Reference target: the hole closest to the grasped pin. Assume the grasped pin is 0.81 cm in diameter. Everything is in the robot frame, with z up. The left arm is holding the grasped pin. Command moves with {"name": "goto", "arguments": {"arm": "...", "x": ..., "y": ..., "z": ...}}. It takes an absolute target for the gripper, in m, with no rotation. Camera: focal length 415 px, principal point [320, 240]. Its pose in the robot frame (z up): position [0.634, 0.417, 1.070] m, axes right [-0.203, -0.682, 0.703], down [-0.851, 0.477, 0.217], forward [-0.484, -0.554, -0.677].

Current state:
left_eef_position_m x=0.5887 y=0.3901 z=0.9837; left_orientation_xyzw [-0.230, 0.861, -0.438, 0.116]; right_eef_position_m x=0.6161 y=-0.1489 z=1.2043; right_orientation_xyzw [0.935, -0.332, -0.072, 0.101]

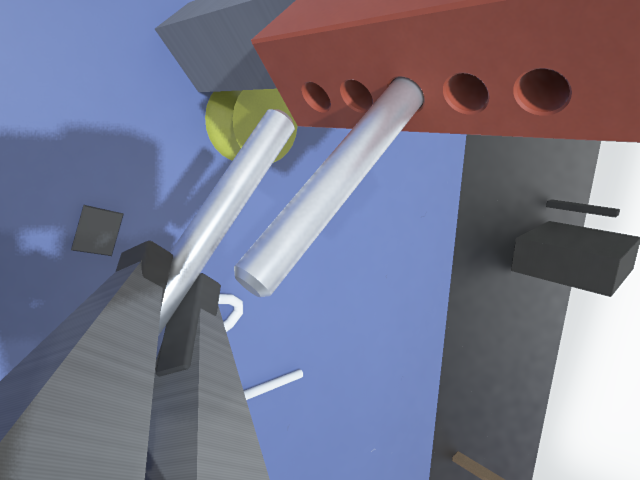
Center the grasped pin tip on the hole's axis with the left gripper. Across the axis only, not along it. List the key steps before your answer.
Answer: Now at x=0.5887 y=0.3901 z=0.9837
Move by x=-0.0026 y=-0.0009 z=0.0002
x: 0.5887 - 0.0026 = 0.5861
y: 0.3901 - 0.0009 = 0.3892
z: 0.9837 + 0.0002 = 0.9839
Answer: {"name": "goto", "arguments": {"arm": "left", "x": 0.5861, "y": 0.3892, "z": 0.9839}}
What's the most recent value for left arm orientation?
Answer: [-0.230, 0.861, -0.438, 0.116]
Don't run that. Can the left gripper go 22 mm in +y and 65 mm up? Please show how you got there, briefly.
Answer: Now at x=0.5887 y=0.3901 z=0.9837
Move by x=0.0000 y=0.0220 z=0.0650
x: 0.5887 + 0.0000 = 0.5887
y: 0.3901 + 0.0220 = 0.4121
z: 0.9837 + 0.0650 = 1.0487
Answer: {"name": "goto", "arguments": {"arm": "left", "x": 0.5887, "y": 0.4121, "z": 1.0487}}
